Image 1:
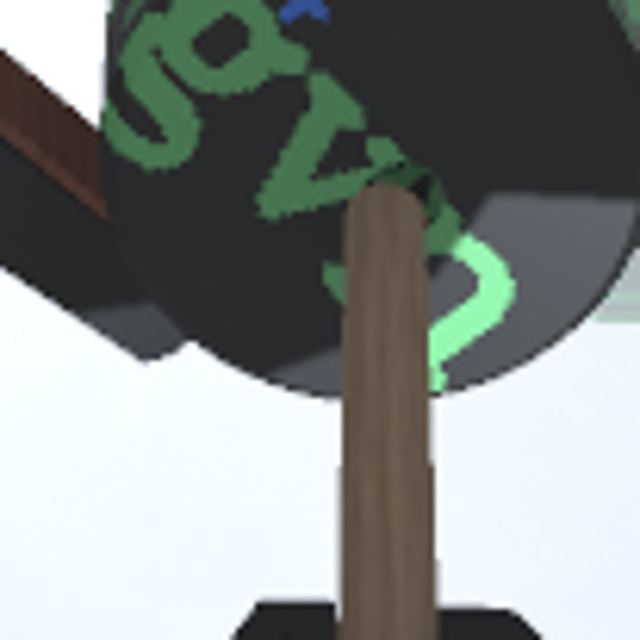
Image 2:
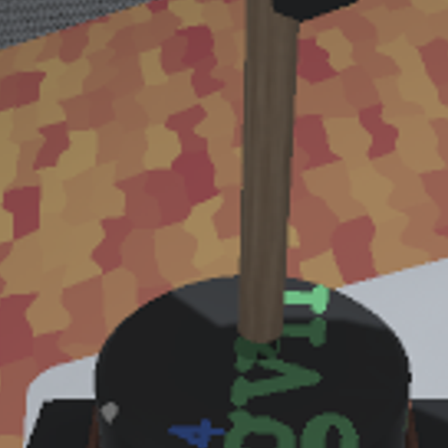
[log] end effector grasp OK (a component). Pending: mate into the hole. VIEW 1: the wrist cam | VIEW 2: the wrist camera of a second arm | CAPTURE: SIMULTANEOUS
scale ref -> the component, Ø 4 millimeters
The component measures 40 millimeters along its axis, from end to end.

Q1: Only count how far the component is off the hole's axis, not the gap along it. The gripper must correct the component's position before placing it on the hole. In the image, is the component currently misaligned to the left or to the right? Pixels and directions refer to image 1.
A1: To the left

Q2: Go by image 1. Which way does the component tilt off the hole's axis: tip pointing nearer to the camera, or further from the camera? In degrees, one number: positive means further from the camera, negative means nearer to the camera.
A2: 1

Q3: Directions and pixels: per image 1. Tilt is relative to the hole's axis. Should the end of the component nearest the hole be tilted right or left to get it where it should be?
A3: left

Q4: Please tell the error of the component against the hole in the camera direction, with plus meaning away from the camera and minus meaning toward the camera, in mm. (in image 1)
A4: -1 mm

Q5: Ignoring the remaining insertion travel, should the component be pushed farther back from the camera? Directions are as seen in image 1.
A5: Yes.
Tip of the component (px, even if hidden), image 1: (385, 215)
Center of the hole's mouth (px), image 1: (402, 200)
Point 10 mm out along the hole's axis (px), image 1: (416, 309)
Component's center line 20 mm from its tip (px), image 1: (386, 451)
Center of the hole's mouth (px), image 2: (257, 345)
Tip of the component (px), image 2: (260, 331)
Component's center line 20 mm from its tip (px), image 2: (267, 142)
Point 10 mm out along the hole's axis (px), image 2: (256, 256)
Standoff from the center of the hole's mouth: 3 mm
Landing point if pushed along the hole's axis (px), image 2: (260, 353)
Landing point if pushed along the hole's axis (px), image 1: (382, 189)
